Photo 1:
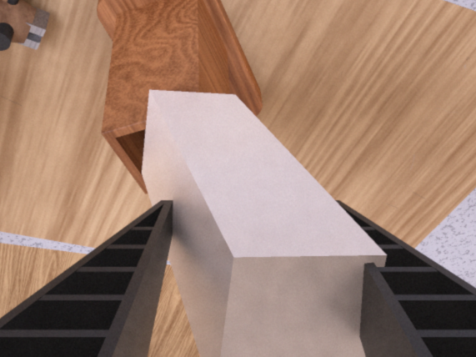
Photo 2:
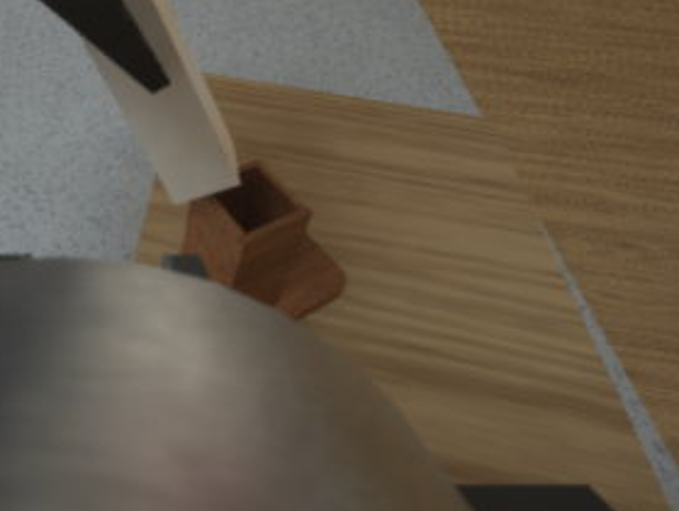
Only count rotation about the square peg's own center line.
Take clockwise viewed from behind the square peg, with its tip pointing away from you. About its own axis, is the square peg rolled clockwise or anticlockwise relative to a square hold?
Clockwise
